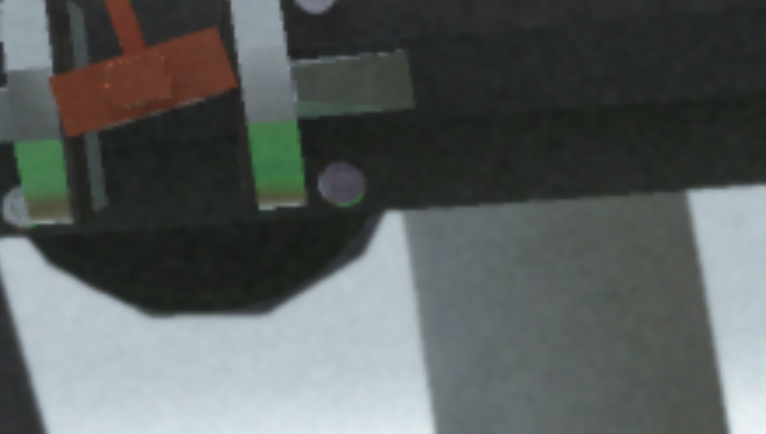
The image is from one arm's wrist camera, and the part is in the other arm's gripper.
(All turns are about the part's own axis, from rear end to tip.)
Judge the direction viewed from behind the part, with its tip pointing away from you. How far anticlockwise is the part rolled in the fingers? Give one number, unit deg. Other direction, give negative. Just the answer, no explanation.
-12

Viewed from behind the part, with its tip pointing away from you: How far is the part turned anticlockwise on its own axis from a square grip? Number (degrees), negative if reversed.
-12
